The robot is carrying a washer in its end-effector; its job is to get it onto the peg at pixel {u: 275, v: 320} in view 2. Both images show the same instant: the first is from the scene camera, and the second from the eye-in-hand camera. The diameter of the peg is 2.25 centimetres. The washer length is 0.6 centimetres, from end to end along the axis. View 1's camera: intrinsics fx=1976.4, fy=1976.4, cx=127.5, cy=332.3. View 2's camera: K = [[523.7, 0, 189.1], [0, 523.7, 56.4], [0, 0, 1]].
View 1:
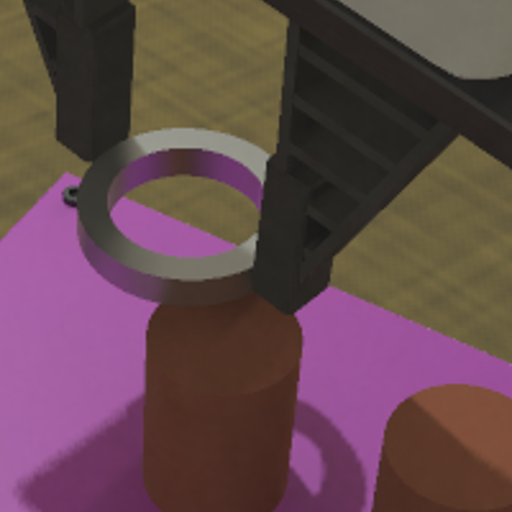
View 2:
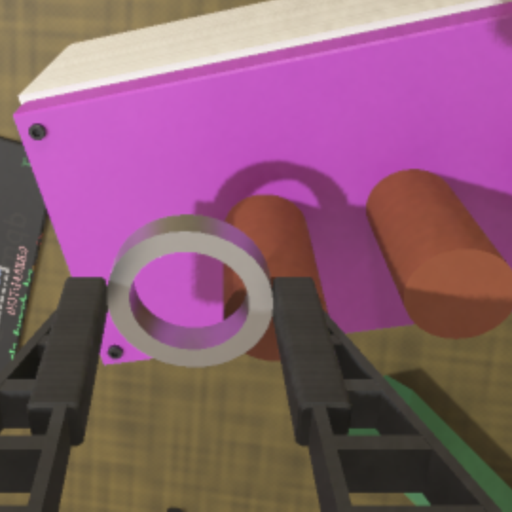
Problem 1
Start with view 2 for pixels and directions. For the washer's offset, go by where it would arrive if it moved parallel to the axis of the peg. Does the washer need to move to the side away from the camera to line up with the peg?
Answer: Yes
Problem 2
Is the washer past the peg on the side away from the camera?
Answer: No
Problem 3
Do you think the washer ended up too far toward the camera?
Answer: Yes
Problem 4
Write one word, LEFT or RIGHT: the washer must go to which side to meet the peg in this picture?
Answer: RIGHT
